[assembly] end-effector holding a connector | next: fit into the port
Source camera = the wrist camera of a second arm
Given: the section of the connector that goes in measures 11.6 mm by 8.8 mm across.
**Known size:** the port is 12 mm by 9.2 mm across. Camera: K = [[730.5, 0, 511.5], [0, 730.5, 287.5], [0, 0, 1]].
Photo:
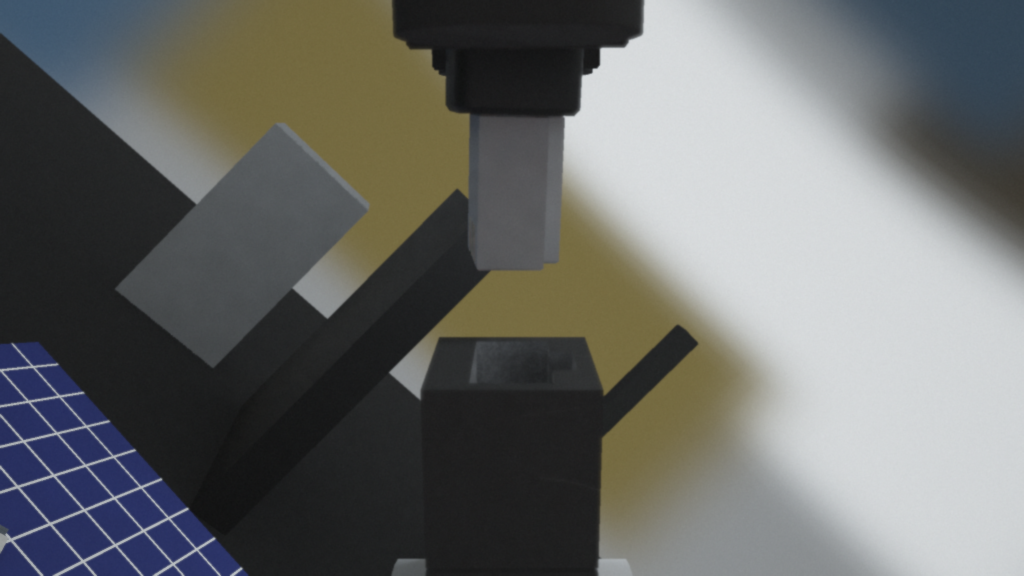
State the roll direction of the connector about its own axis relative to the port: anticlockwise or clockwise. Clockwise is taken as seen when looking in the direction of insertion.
Anticlockwise
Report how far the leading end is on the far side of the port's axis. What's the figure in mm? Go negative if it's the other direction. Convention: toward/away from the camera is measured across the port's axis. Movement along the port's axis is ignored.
+12.9
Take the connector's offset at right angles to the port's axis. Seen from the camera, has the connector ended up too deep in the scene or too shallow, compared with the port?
Too deep
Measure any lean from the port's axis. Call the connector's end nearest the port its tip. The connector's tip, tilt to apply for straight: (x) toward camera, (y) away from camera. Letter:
x
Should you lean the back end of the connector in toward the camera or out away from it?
away
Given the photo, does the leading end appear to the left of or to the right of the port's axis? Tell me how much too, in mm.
0.9 mm left
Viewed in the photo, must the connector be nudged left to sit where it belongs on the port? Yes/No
No
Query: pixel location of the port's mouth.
[512, 360]
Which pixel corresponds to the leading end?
[503, 258]
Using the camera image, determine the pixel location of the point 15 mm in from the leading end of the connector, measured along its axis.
[506, 113]
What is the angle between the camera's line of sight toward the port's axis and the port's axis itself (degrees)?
72
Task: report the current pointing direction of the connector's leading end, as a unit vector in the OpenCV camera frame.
[-0.03, 0.97, 0.25]
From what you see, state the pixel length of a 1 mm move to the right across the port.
11.0
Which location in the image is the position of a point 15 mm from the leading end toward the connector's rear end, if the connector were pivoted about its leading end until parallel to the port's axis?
[502, 113]
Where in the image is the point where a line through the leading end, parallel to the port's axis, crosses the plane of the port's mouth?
[503, 323]
